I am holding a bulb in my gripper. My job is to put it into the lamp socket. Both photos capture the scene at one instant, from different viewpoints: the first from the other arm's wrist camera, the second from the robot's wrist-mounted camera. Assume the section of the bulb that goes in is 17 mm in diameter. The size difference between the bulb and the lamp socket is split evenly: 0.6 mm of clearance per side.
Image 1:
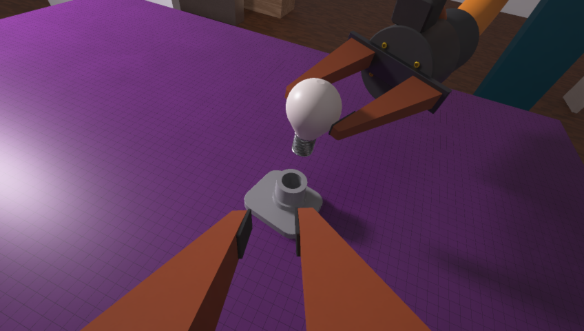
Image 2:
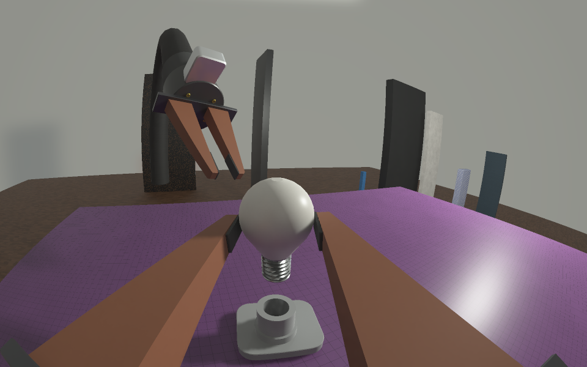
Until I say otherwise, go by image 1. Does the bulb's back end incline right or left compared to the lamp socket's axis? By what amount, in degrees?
right, 3°
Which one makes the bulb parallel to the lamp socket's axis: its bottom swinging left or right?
right
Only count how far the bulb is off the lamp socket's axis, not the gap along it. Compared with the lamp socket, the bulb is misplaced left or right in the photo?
Right
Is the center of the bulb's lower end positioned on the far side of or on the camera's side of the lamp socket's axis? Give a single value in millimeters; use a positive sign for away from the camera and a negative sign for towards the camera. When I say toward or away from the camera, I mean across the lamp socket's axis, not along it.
4.6
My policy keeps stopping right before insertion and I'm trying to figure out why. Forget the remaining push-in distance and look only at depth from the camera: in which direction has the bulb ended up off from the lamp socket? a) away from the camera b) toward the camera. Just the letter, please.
a
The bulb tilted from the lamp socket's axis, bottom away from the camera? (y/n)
no
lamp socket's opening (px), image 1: [291, 180]
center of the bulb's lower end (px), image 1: [301, 150]
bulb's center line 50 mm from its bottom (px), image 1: [317, 93]
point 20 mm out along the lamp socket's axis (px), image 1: [294, 165]
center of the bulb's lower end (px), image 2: [276, 274]
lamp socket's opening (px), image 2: [276, 306]
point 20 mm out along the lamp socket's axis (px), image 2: [276, 285]
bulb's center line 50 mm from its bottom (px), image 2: [276, 194]
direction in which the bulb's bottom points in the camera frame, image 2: [-0.04, 0.96, 0.29]
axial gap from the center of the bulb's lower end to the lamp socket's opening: 33.6 mm
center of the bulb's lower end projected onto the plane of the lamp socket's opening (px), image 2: [275, 312]
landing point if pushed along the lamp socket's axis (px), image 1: [296, 177]
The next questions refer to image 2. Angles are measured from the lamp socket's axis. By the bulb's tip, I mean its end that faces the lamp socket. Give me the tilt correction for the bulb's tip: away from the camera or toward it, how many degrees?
Toward the camera, 5°
